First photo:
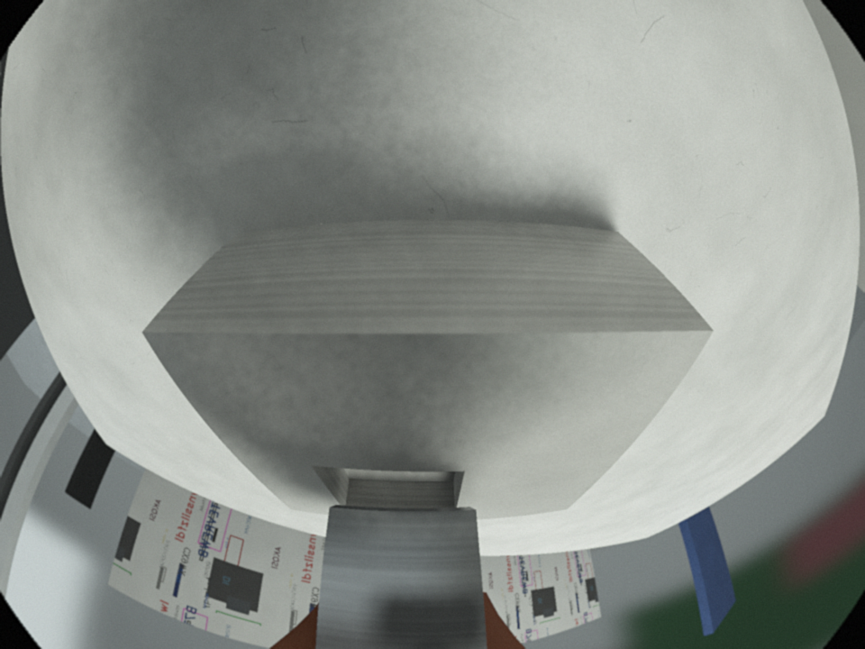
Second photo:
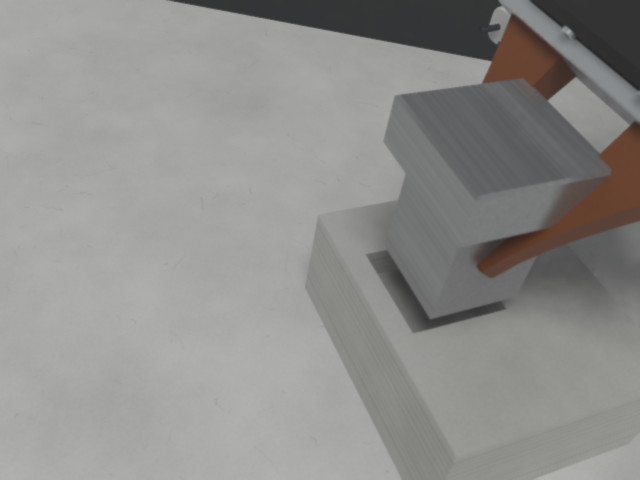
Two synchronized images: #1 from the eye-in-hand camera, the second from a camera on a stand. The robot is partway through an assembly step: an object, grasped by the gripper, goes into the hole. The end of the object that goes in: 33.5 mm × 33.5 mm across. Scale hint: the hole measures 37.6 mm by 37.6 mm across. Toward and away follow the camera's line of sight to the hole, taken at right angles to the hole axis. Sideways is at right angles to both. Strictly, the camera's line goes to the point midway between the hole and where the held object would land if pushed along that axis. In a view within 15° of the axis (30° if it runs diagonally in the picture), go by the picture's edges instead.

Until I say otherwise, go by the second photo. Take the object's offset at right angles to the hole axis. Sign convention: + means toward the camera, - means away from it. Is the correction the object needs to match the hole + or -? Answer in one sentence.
The correction is -.

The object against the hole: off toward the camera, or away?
toward the camera

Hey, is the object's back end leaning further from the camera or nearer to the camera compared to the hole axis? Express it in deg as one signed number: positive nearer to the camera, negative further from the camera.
1
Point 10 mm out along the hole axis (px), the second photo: (441, 261)
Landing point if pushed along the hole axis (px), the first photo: (407, 496)
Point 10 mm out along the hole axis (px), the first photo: (391, 529)
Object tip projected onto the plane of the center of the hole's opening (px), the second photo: (442, 289)
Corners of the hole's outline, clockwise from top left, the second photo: (365, 254), (453, 235), (506, 309), (413, 333)
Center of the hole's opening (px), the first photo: (393, 496)

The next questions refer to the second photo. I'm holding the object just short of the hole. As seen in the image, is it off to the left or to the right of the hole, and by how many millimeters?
To the right, 3.4 mm

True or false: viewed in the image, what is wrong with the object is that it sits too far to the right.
True
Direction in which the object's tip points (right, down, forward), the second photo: [-0.13, 0.70, 0.71]
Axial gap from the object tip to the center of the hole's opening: 8.4 mm
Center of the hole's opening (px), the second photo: (434, 281)
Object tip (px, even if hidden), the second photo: (448, 273)
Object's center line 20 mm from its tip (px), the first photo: (406, 593)
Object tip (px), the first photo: (406, 523)
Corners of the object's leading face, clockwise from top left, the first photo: (336, 504), (469, 506), (459, 533), (361, 532)
